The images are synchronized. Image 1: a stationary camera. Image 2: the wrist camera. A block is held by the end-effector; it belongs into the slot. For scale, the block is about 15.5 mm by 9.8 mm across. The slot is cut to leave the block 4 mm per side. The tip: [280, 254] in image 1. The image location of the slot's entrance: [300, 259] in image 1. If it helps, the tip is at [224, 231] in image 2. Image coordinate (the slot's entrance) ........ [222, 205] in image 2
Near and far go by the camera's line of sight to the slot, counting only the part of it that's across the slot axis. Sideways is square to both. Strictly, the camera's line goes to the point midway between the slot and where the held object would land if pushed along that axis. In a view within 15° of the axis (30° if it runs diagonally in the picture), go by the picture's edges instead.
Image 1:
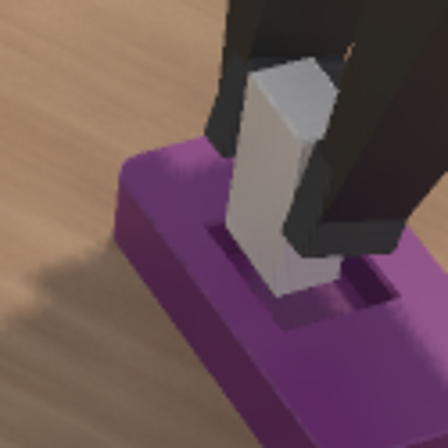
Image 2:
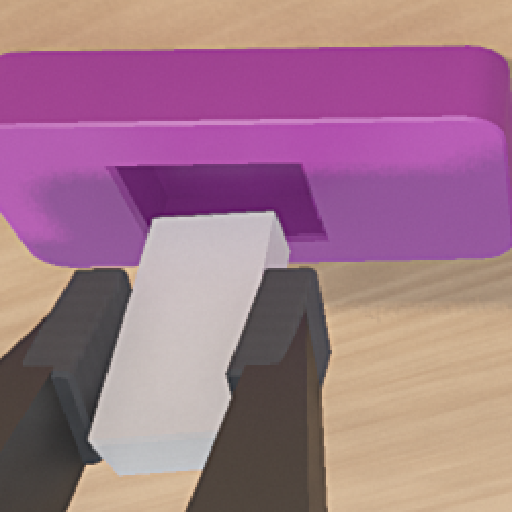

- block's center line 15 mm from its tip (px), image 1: [294, 174]
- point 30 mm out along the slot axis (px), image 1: [325, 90]
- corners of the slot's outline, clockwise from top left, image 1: [206, 224], [316, 194], [396, 295], [284, 328]
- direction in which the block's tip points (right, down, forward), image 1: [-0.06, 0.62, 0.78]
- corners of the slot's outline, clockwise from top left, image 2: [111, 168], [298, 165], [323, 238], [153, 242]
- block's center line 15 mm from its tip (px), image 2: [199, 340]
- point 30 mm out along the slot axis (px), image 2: [154, 440]
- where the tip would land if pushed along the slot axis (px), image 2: [227, 219]
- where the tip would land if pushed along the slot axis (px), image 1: [279, 265]

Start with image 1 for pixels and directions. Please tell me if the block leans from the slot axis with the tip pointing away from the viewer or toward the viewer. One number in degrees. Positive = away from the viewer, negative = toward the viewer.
2

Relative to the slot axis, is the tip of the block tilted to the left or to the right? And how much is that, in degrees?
1° left

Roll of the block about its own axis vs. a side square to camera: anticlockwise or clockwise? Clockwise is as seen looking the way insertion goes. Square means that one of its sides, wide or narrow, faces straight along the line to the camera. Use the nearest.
anticlockwise

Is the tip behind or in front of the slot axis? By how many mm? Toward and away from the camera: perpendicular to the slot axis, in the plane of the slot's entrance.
1.8 mm in front
